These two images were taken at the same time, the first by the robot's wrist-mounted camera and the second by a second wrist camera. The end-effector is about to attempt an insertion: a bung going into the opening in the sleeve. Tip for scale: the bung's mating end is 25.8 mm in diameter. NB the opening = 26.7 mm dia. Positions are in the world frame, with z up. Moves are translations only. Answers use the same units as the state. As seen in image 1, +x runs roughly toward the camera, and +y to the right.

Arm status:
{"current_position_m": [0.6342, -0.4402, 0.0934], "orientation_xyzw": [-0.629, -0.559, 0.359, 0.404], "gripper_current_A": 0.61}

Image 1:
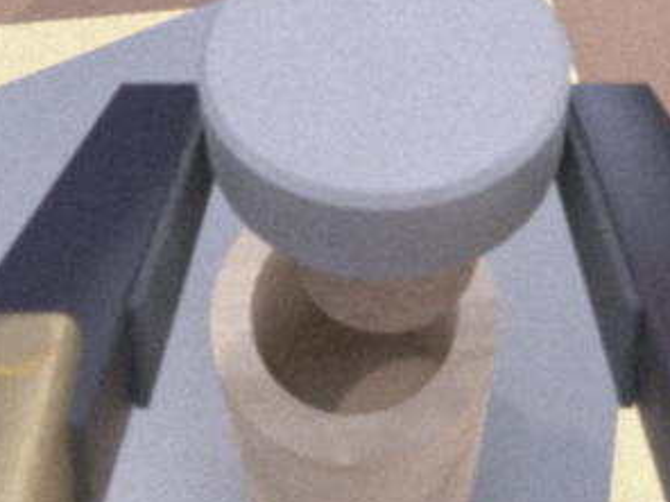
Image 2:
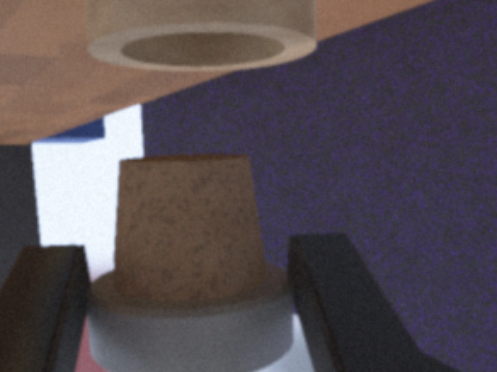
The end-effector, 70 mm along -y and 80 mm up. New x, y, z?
[0.6342, -0.5102, 0.1734]
